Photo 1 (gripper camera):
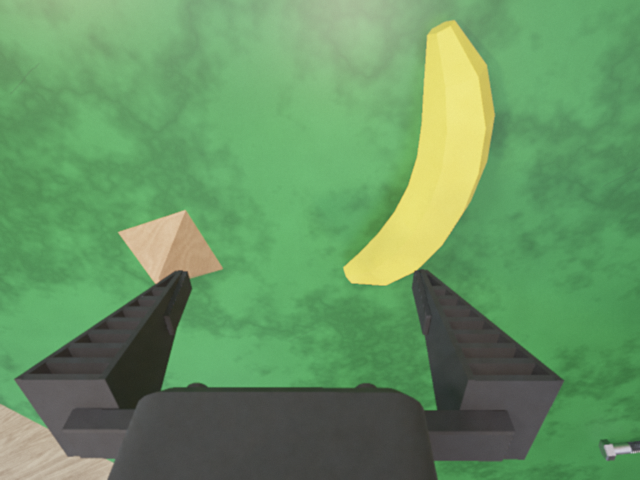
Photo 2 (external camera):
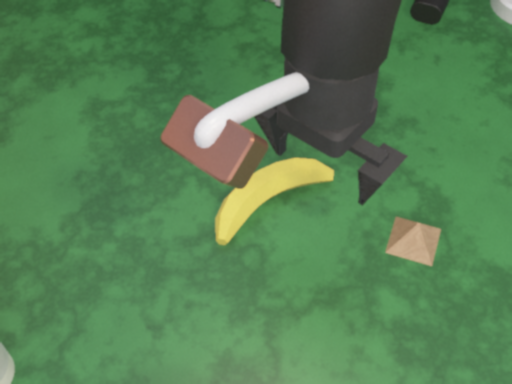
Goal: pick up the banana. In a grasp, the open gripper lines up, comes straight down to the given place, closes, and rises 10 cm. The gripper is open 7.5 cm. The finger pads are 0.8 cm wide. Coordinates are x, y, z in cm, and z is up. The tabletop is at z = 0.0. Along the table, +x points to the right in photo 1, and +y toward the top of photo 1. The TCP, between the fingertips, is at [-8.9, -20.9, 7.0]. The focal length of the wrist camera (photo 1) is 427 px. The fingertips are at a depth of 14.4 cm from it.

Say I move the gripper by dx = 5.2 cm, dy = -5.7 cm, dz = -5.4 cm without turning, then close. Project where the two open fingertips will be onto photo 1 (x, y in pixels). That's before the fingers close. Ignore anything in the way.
[337, 296] and [483, 295]

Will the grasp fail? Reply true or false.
true
